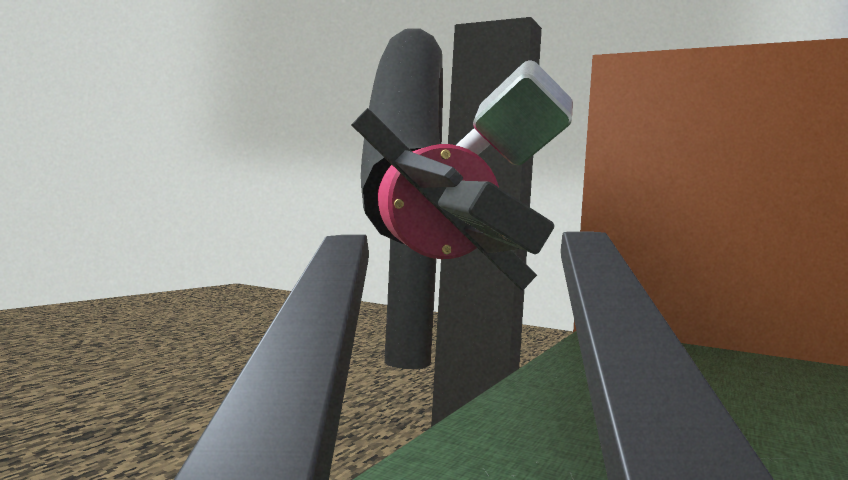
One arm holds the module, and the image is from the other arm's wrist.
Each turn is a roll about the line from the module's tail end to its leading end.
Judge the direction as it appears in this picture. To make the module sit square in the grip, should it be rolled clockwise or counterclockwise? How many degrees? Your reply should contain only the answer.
Clockwise, 12°

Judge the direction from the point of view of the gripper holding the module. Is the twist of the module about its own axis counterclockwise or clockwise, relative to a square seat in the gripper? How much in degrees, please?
Clockwise, 12°

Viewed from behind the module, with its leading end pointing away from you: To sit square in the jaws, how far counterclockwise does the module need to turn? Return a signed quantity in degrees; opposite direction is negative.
12

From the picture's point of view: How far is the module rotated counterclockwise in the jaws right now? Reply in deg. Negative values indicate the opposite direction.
12
